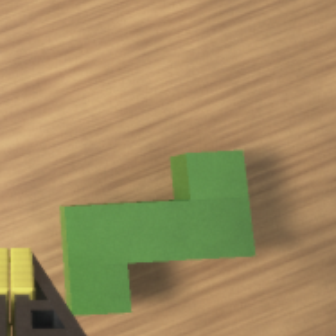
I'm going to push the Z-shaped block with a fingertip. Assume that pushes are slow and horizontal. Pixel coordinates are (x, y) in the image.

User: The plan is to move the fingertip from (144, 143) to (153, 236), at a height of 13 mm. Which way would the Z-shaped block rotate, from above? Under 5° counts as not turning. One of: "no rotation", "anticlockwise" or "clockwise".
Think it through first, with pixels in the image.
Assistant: In the image, it goes mostly down.
The center of mass is at (152, 229).
The push's line passes through the center of mass.
Pushing down, through the center of mass, slides it with almost no turn.
Answer: no rotation
